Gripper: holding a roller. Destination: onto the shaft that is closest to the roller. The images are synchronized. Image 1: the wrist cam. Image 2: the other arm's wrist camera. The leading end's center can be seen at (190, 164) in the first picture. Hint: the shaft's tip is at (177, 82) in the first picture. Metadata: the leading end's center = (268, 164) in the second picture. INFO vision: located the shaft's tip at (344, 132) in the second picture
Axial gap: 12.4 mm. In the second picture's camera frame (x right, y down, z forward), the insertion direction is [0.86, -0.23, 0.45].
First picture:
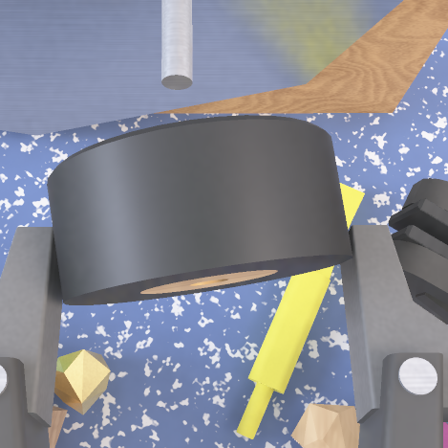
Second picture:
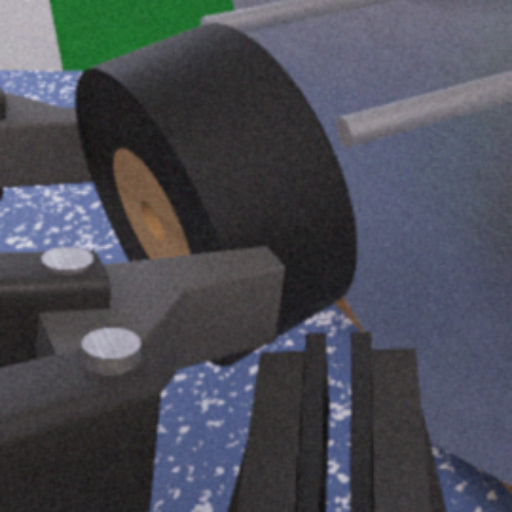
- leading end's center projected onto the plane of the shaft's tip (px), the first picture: (190, 84)
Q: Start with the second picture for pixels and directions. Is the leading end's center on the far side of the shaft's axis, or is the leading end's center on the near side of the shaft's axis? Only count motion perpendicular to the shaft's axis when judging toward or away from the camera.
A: near side
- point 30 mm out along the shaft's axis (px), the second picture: (132, 191)
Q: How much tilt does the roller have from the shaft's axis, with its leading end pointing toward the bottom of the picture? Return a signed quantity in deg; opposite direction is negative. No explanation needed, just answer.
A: -9
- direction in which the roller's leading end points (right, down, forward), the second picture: [0.77, -0.38, 0.52]
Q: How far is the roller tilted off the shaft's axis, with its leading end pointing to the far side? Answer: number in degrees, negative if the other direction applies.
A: 5
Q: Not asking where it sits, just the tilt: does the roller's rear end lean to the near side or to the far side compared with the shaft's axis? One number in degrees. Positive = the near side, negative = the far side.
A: 5
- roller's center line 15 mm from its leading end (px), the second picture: (167, 213)
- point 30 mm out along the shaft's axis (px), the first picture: (176, 285)
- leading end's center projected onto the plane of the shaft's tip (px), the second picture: (350, 140)
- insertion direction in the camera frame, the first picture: [-0.01, -0.98, 0.19]
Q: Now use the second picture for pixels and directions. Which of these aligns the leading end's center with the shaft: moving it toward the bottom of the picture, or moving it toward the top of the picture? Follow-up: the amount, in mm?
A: up, 1 mm
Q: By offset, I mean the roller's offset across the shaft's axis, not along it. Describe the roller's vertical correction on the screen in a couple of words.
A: Move it up
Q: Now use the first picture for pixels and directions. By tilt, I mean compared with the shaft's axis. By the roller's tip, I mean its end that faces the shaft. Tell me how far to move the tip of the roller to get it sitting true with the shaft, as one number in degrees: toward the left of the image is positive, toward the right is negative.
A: -9°
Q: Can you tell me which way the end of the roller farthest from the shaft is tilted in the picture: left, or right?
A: Right
